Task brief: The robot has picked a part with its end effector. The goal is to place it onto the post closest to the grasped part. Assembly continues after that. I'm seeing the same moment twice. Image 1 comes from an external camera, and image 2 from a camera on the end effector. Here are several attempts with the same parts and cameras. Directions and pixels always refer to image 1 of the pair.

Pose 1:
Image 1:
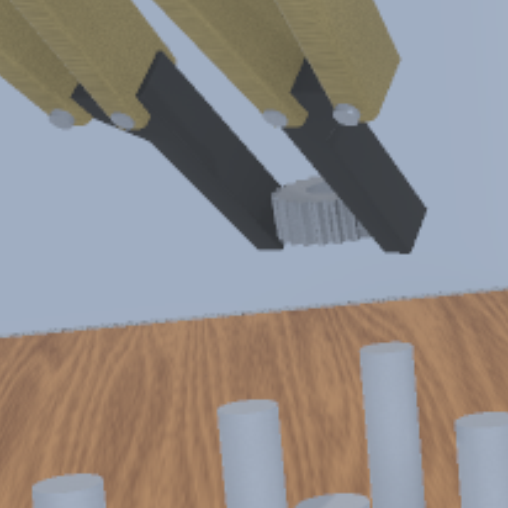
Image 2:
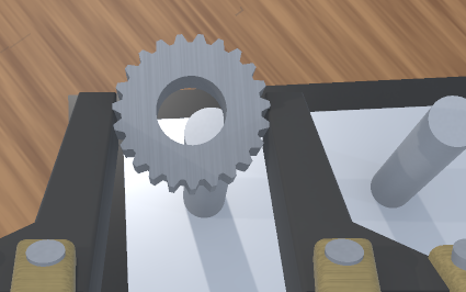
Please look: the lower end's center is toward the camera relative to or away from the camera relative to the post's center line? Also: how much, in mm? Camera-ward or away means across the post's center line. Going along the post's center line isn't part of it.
toward, 2.3 mm
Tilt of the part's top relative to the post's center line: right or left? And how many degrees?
left, 4°
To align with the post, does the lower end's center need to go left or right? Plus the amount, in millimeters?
right, 7.1 mm
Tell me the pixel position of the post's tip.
(385, 347)
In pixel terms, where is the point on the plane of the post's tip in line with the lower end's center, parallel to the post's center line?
(351, 353)

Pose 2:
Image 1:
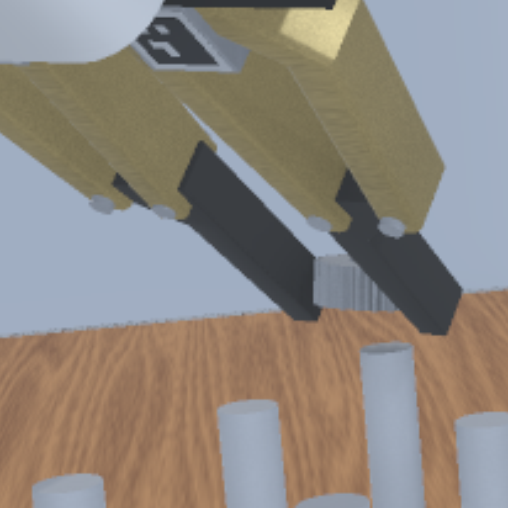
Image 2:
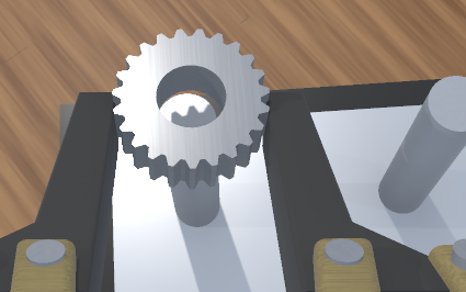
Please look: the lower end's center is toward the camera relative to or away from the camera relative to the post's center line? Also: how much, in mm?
toward, 3.7 mm
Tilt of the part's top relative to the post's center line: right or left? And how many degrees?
right, 5°
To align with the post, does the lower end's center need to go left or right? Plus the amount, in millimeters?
right, 1.2 mm
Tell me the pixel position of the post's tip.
(385, 347)
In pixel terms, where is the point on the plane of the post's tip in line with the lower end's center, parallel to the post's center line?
(380, 352)
